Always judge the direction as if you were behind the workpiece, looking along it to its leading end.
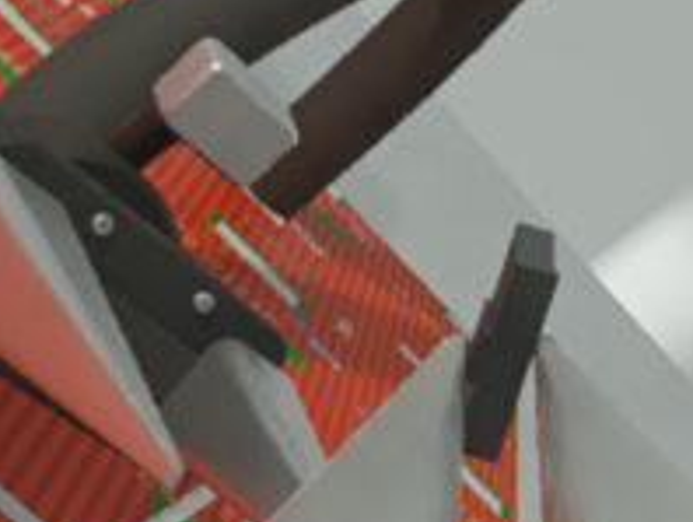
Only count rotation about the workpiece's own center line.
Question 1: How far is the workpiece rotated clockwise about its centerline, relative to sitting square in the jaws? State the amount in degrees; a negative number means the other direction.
17
